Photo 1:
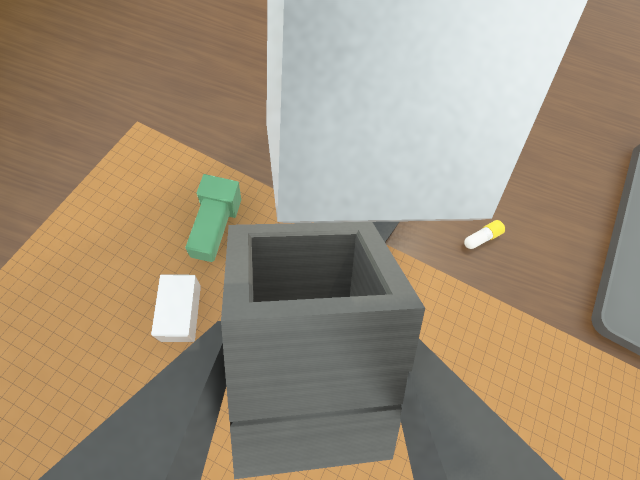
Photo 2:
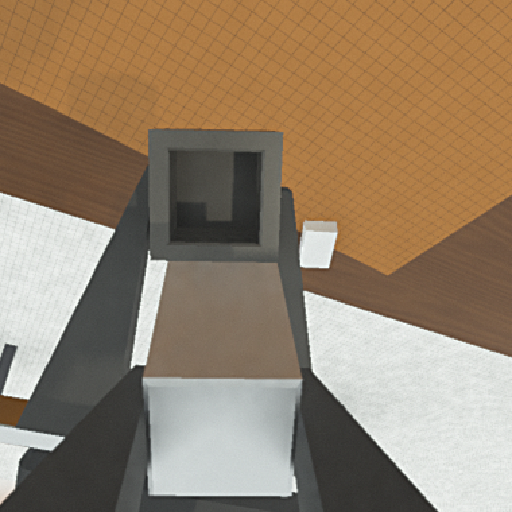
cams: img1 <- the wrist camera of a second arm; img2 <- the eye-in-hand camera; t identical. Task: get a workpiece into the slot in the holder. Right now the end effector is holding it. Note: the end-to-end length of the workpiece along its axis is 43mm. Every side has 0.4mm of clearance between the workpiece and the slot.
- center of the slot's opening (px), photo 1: (312, 260)
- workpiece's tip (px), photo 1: (362, 170)
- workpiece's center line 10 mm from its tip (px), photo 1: (376, 94)
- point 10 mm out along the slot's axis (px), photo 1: (314, 216)
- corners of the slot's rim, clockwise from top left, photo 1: (251, 234), (356, 231), (387, 292), (253, 299)
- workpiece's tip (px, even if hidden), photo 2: (221, 307)
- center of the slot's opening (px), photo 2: (214, 198)
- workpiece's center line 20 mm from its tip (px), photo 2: (221, 358)
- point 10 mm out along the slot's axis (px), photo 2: (214, 203)
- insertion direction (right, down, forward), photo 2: [0.00, -0.23, 0.97]
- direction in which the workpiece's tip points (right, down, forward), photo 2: [-0.01, -0.41, 0.91]
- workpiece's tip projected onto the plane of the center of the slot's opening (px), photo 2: (222, 276)
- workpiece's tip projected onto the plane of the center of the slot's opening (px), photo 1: (346, 329)

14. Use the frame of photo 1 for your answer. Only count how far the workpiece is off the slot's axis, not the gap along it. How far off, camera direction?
20.6 mm too close to the camera.

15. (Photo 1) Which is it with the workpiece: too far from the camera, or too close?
Too close to the camera, 20.6 mm.

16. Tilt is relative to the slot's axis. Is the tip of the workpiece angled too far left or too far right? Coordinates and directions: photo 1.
Too far left

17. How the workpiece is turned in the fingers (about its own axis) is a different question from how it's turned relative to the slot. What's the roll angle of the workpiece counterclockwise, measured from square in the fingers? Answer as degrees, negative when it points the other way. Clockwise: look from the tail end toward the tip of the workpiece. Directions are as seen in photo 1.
0

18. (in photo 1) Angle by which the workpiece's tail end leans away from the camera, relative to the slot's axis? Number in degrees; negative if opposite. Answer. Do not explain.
-10

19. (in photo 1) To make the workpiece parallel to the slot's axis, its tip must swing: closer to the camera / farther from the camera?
closer
